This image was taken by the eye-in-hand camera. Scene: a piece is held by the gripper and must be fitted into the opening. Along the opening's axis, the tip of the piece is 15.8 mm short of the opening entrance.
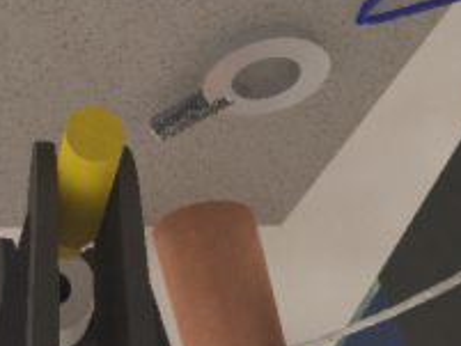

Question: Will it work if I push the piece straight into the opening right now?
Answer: Yes. It's lined up and straight, so push it straight in.

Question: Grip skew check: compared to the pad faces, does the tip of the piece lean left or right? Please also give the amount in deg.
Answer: 0 deg

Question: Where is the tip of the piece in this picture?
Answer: (67, 244)

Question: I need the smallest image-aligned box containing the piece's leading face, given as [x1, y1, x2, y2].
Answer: [51, 228, 83, 261]

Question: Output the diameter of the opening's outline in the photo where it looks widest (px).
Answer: 33

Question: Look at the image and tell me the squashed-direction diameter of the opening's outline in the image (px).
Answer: 31

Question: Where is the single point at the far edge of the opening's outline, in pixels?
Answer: (59, 272)

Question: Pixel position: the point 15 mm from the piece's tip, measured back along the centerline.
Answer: (80, 193)

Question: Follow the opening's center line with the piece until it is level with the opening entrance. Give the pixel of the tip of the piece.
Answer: (55, 288)
